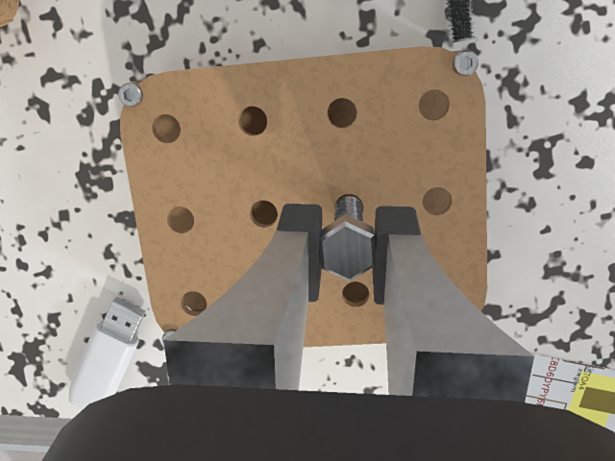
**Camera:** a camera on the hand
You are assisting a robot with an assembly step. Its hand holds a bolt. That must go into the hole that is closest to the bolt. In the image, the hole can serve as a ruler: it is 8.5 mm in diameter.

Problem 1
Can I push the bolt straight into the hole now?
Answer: Yes. It's lined up and straight, so guide it straight in.
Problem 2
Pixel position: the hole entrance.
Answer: [349, 207]
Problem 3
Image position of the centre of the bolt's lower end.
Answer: [348, 208]
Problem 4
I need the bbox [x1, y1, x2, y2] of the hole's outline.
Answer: [334, 193, 363, 221]
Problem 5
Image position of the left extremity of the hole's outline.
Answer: [334, 207]
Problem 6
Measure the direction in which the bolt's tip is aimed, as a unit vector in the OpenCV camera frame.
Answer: [0.08, -0.28, 0.96]
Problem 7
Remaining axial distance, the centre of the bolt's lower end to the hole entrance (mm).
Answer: Hard to tell when looking along the axis: about 0 to 12 mm. A side view would help.
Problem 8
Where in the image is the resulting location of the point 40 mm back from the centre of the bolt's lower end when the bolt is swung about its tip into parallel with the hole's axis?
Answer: [347, 251]
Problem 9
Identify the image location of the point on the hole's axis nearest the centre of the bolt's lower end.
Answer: [349, 208]
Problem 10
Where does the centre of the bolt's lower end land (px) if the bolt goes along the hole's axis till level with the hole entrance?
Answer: [348, 208]
